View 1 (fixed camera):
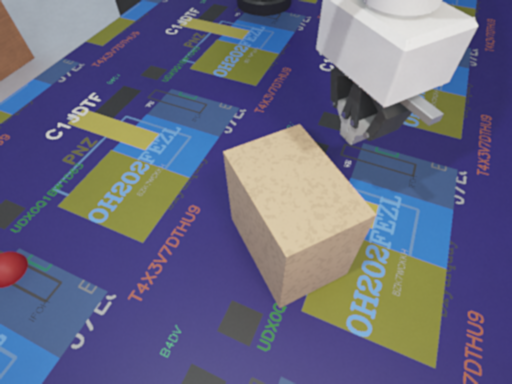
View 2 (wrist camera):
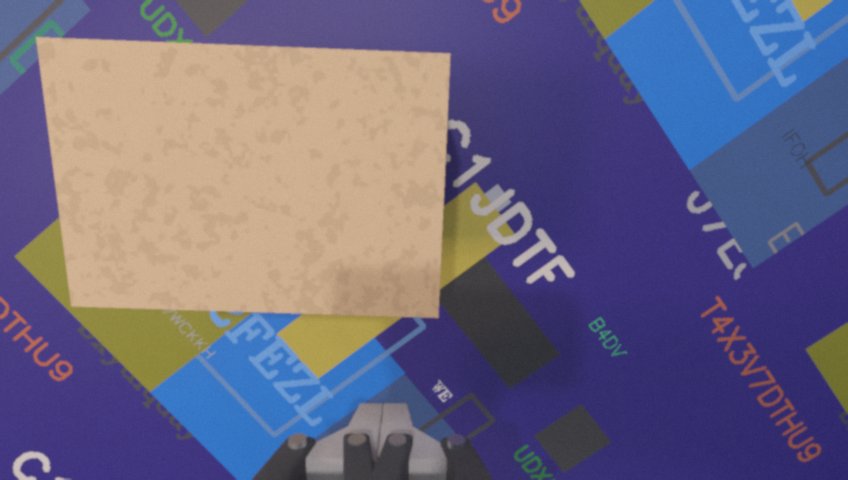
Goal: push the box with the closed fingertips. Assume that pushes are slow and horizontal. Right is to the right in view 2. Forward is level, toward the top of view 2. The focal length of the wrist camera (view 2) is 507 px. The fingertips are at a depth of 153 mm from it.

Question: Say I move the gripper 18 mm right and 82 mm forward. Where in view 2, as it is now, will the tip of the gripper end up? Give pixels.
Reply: (445, 164)

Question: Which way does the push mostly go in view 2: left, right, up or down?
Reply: up

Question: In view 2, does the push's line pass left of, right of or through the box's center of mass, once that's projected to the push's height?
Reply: Right of it

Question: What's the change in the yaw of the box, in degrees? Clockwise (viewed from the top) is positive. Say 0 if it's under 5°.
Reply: -45

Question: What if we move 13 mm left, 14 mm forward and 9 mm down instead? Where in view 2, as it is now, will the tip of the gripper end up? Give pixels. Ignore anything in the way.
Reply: (345, 381)

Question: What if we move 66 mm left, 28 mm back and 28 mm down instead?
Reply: (210, 458)

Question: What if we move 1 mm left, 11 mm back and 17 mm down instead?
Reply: (383, 436)

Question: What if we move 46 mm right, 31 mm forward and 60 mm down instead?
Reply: (506, 280)
